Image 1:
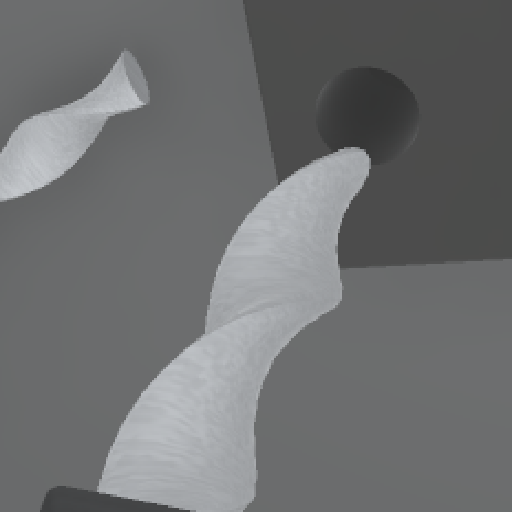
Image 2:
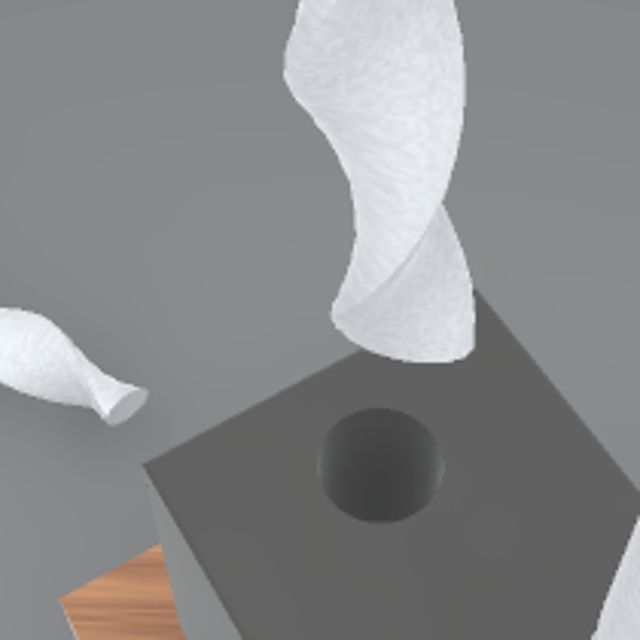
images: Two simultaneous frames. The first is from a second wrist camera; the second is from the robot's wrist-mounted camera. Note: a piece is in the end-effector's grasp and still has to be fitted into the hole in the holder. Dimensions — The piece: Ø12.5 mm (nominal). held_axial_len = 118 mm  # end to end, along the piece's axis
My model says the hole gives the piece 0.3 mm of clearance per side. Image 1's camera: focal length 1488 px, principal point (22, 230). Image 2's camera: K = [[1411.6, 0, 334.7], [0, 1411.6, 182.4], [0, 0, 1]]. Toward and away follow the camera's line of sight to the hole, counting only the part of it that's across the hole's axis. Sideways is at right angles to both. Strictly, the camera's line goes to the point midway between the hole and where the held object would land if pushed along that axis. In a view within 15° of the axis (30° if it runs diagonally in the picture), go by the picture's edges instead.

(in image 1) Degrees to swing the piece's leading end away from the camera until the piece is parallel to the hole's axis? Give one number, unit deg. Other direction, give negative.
5.6

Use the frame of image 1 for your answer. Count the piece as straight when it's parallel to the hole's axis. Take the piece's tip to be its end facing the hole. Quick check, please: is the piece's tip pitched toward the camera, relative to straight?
Yes

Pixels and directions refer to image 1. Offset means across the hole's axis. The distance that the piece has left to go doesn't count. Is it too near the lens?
Yes

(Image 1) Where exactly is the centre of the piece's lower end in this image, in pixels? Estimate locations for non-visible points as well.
(328, 186)

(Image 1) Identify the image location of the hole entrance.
(366, 116)

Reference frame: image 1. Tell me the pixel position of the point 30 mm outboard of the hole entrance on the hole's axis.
(313, 211)

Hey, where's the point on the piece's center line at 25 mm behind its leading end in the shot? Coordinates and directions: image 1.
(267, 306)

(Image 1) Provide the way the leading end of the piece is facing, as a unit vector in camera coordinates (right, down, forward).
[0.40, -0.49, 0.78]

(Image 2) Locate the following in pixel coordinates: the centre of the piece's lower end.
(404, 332)

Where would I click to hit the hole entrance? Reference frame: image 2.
(380, 464)

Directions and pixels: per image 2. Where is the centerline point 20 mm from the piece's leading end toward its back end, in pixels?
(389, 197)

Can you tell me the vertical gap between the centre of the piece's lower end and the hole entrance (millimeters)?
26.0

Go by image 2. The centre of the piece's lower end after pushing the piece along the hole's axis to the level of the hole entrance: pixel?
(394, 466)

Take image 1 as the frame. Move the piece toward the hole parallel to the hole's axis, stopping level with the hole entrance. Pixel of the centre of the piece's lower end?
(373, 107)

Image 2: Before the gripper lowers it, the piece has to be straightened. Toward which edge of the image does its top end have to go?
Right
